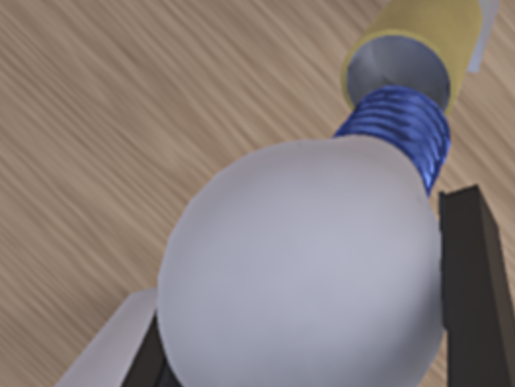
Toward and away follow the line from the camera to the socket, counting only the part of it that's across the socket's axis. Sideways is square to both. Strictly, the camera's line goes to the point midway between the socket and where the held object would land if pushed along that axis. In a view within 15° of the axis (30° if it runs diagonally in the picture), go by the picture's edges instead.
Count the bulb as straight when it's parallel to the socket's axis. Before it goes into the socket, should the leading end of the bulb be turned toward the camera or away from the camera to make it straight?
away
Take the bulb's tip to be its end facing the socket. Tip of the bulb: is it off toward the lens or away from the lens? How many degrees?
Toward the lens, 4°
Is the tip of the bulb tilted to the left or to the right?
The tip is tilted to the right.
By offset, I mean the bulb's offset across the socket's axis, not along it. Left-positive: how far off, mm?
-6.1 mm
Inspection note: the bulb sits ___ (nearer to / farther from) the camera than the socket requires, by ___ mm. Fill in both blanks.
Farther from, 5.4 mm
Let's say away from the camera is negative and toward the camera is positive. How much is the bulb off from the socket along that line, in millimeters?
-5.4 mm
